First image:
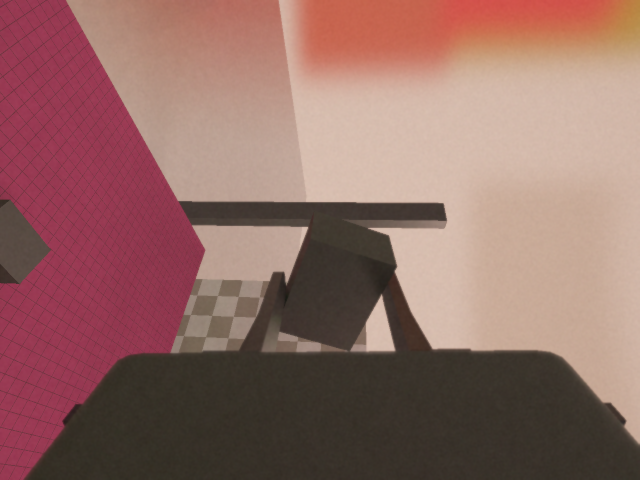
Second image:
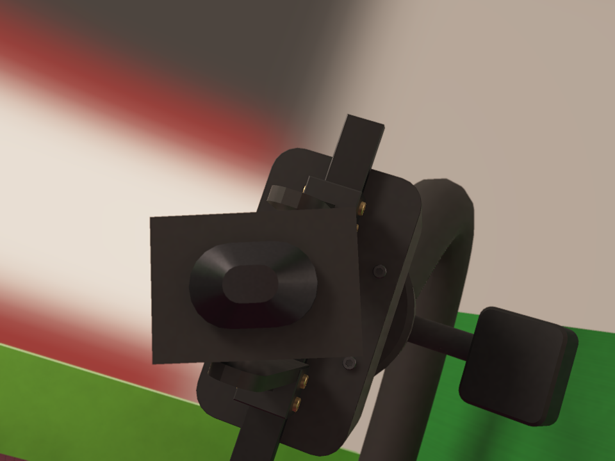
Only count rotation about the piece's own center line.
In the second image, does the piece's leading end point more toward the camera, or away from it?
toward
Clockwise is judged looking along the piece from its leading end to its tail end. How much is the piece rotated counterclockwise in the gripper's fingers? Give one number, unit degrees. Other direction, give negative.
21
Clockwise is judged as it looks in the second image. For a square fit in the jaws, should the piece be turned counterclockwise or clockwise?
clockwise
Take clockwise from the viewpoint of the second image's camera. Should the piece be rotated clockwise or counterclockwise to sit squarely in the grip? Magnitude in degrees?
clockwise, 21°
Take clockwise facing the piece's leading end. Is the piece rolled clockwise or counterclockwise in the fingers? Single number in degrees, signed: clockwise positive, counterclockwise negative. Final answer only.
-21
